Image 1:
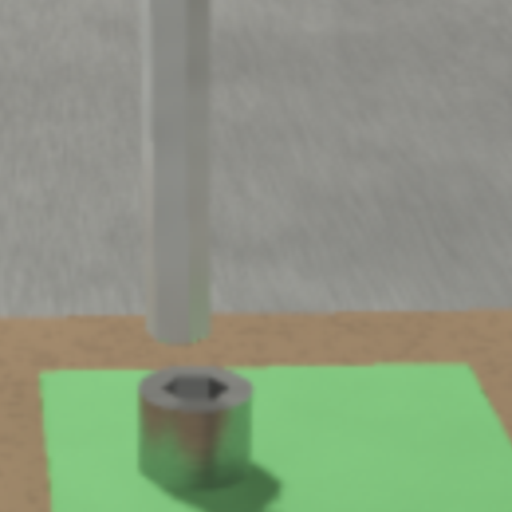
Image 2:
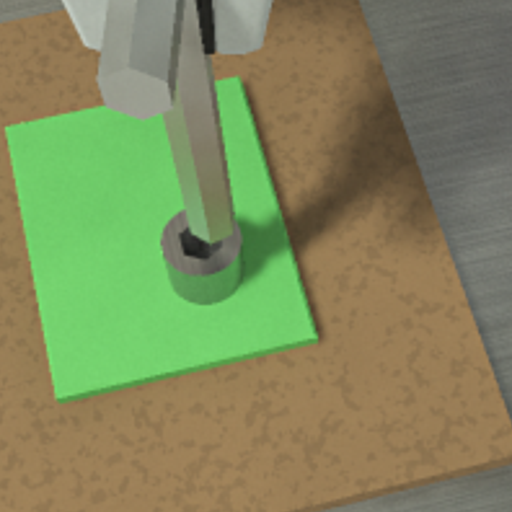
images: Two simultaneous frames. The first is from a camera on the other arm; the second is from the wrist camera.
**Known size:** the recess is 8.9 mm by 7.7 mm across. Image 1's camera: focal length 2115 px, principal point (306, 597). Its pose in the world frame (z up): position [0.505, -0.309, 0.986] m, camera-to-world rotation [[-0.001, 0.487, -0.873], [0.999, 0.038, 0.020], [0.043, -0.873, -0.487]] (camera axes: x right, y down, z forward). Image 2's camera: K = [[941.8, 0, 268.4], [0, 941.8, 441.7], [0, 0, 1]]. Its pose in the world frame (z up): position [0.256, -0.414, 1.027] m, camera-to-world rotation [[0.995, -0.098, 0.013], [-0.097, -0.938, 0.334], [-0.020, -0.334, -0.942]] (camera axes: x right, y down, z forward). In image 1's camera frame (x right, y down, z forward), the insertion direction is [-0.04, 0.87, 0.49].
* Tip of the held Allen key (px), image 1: (178, 335)
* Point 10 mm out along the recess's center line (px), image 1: (197, 316)
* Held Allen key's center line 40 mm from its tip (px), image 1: (175, 18)
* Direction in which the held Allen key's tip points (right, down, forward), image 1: [-0.02, 0.89, 0.46]
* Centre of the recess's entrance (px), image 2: (201, 240)
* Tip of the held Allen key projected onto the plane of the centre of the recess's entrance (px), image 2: (216, 249)
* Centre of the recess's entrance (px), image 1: (195, 387)
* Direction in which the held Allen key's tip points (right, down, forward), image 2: [0.05, 0.31, 0.95]
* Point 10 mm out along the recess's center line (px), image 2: (196, 209)
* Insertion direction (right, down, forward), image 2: [0.02, 0.33, 0.94]
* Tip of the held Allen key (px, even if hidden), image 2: (213, 224)
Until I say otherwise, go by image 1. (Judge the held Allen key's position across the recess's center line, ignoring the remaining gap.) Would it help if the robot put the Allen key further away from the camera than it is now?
Yes
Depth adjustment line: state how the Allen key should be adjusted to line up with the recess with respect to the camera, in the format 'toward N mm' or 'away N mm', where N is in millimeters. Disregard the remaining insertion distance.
away 3 mm
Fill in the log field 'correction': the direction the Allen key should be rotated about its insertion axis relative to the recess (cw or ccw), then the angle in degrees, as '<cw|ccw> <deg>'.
ccw 17.7
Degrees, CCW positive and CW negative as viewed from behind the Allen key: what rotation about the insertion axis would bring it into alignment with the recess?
17.7°
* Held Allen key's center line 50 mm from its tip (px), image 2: (172, 16)
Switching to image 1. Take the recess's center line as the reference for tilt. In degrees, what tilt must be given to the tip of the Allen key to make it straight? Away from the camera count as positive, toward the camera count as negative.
+1.7°
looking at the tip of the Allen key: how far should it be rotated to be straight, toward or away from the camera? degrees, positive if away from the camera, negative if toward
+1.7°
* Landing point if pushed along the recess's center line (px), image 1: (177, 395)
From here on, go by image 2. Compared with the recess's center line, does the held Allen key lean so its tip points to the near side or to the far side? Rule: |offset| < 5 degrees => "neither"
neither
